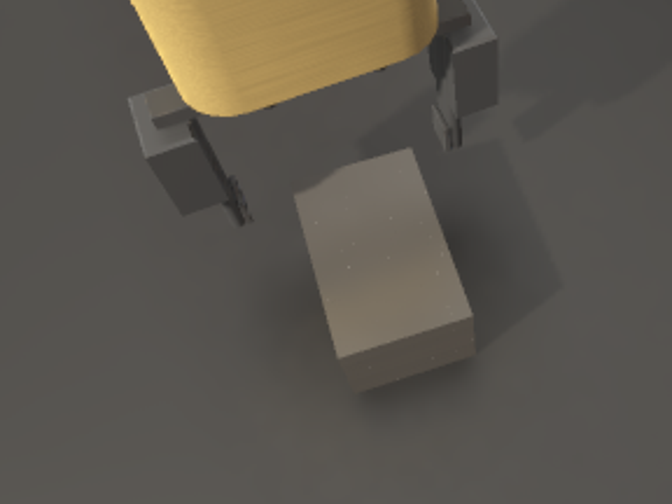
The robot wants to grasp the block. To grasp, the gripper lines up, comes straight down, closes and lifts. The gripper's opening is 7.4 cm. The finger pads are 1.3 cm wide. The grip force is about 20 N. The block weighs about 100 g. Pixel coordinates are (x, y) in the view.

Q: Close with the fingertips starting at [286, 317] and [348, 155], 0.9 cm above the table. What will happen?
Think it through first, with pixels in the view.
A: Way in: clear.
The fingers overlap it by 2.5 cm from their tips.
They meet a corner or a slope.
That's too steep for friction to hold.
Answer: It slips out as the fingers close.
